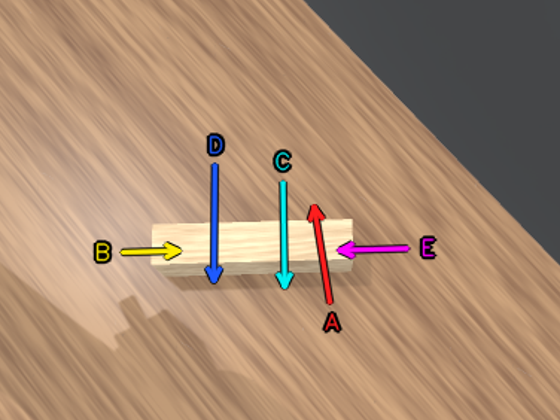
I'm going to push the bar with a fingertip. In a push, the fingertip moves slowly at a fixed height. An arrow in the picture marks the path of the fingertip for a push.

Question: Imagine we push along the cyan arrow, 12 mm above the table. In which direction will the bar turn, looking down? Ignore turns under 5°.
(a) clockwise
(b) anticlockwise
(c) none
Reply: a
